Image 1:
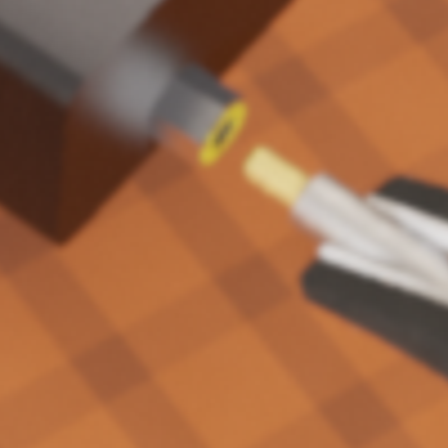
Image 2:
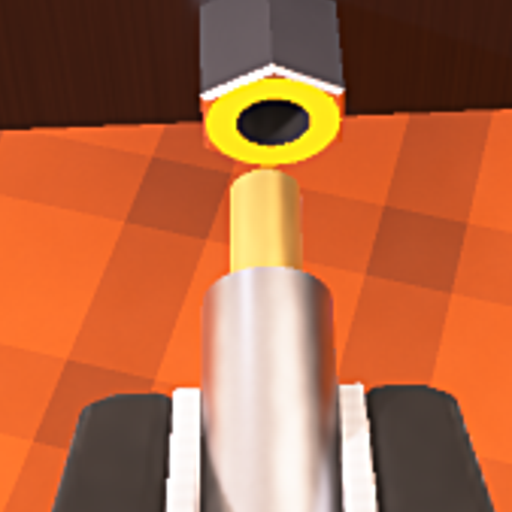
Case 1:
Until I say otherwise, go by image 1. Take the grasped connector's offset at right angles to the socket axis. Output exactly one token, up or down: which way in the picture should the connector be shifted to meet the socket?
up
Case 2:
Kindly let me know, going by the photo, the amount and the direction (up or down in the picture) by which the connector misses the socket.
Down, 0.8 mm
